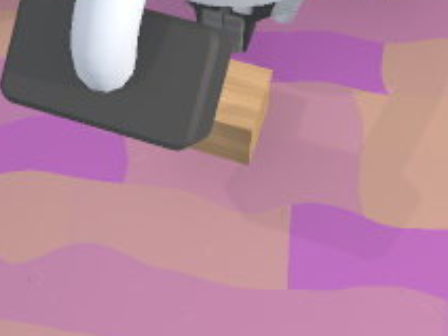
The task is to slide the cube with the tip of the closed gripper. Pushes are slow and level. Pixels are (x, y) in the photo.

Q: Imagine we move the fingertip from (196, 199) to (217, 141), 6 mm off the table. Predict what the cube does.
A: It slides along with almost no turn.
